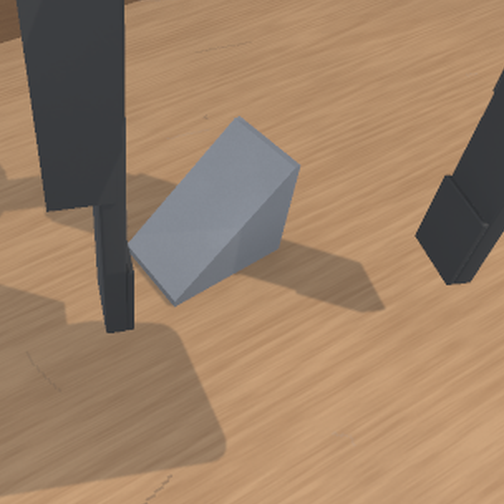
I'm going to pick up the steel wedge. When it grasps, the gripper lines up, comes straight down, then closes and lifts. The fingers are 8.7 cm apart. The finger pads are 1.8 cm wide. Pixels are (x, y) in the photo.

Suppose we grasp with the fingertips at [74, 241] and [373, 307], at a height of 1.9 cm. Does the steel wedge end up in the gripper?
No.
